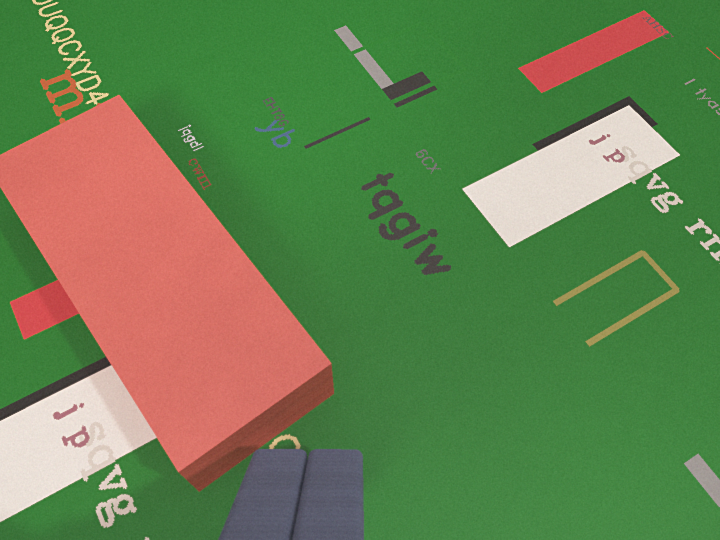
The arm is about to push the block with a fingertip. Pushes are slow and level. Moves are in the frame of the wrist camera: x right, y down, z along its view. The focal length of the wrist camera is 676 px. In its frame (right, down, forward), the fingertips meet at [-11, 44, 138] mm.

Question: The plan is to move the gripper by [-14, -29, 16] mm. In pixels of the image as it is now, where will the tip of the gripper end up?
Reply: [253, 336]

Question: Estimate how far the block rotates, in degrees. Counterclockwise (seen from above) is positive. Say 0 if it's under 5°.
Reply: 7

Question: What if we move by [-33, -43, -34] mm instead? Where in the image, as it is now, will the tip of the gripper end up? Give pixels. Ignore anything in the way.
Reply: [75, 282]

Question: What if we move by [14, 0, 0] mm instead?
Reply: [378, 487]

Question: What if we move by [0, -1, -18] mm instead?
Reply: [300, 516]
